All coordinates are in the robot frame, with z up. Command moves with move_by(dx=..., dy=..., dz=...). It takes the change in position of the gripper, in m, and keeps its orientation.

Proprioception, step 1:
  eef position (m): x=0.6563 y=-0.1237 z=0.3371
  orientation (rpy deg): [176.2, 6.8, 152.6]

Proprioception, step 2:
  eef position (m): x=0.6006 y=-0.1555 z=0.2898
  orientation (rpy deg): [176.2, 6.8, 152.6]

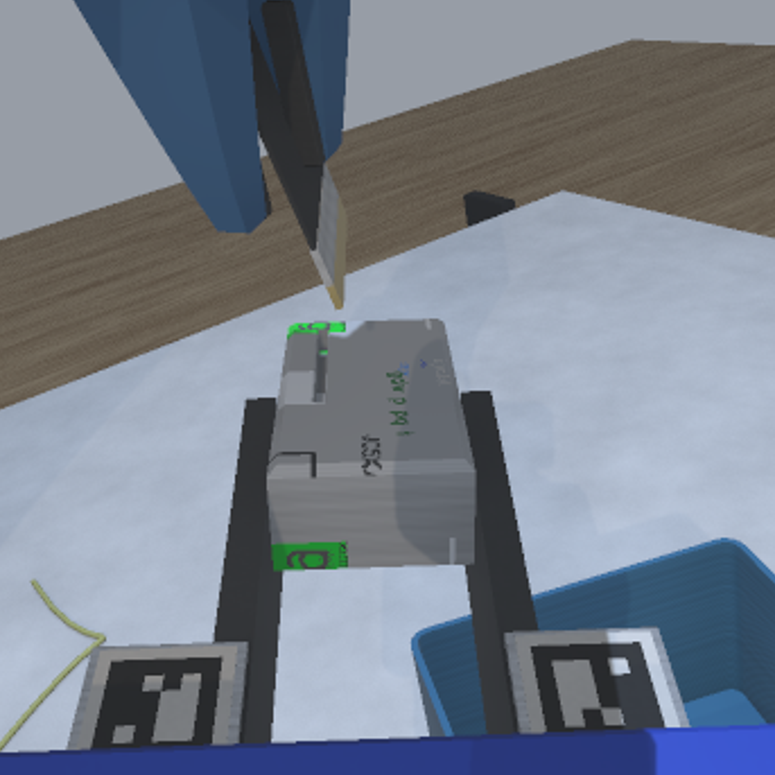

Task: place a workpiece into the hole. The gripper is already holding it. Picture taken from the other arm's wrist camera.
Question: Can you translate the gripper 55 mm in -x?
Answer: move_by(dx=-0.0550, dy=0.0000, dz=0.0000)

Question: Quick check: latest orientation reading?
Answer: [176.2, 6.8, 152.6]
